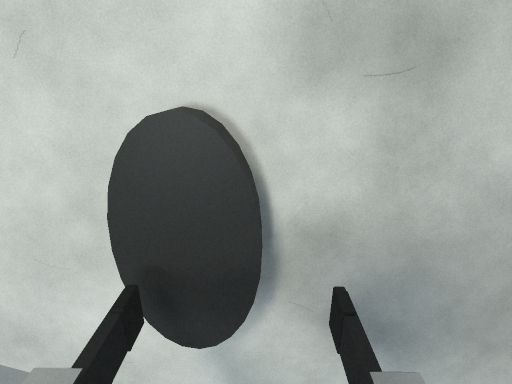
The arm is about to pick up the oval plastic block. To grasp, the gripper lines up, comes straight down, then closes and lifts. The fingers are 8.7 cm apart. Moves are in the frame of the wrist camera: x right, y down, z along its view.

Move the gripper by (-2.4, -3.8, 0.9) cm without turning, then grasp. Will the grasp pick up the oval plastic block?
Yes
